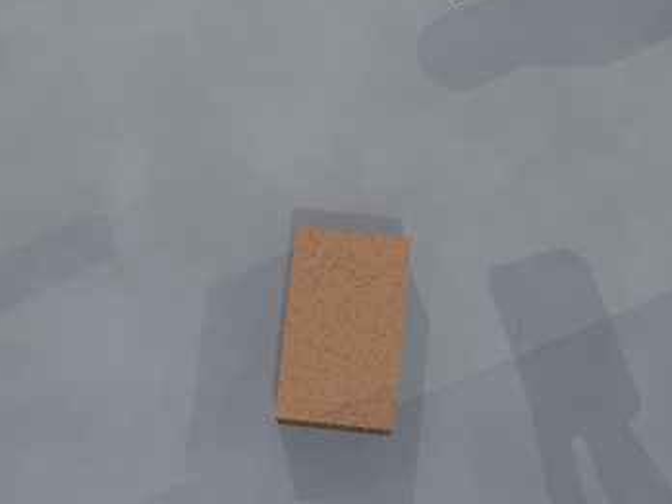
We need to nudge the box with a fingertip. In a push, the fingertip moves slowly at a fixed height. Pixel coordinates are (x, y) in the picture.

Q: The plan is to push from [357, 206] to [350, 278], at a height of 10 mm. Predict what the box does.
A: It slides along with almost no turn.

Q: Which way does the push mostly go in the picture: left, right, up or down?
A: down
